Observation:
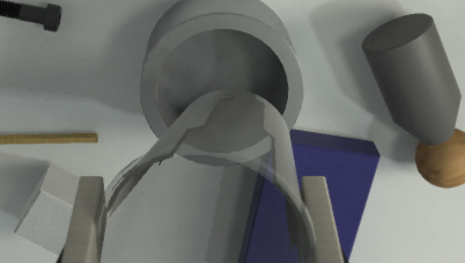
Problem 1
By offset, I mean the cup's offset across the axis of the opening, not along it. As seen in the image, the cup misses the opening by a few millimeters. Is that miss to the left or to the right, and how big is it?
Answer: To the right, 2 mm
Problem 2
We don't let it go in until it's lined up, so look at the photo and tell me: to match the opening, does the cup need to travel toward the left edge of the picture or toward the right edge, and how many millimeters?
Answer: Toward the left edge, 2 mm
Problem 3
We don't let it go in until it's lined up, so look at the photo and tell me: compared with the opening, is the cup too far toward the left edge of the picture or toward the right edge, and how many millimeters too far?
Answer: Toward the right edge, 2 mm
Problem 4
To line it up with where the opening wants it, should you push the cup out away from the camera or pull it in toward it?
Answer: Pull in
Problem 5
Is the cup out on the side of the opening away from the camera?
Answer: Yes
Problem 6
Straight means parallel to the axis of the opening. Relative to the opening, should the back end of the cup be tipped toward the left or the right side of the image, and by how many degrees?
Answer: Toward the right side, 9 degrees
